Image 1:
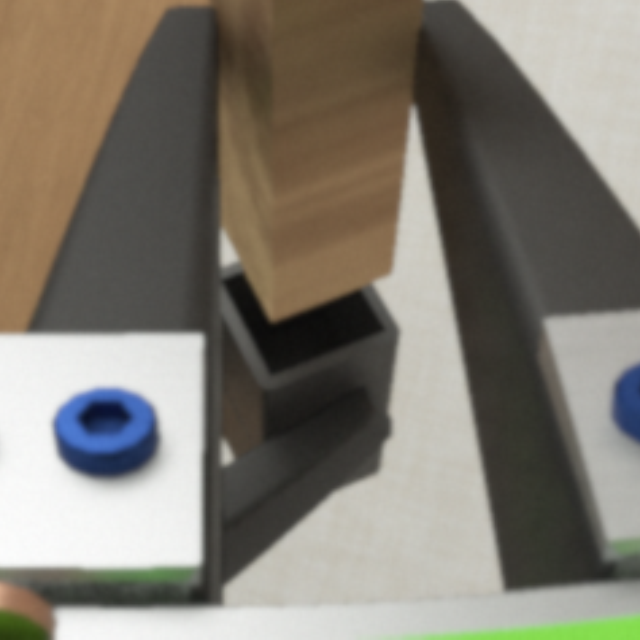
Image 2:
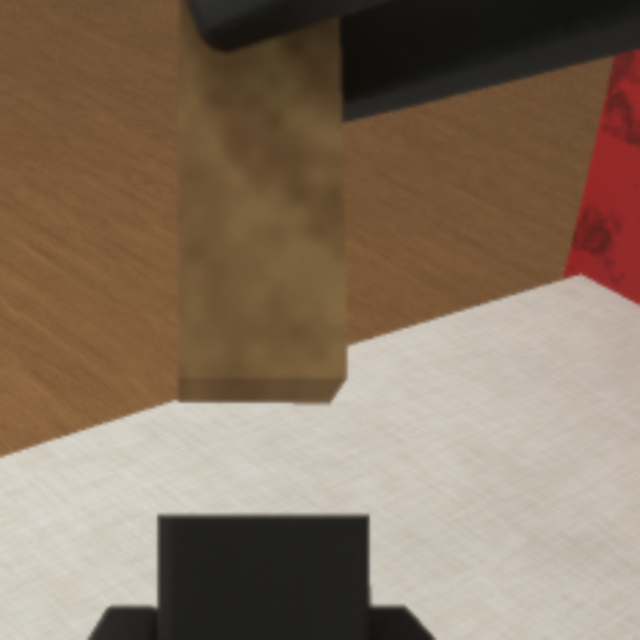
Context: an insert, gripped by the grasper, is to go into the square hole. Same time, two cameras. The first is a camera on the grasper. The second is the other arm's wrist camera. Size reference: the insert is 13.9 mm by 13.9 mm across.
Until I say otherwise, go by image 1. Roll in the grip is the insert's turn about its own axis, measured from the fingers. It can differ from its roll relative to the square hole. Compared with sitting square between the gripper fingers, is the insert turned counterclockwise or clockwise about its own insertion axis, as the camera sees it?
Counterclockwise
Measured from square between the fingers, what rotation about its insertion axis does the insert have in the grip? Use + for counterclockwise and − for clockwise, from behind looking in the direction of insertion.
22.4°
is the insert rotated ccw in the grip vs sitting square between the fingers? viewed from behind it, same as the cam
yes
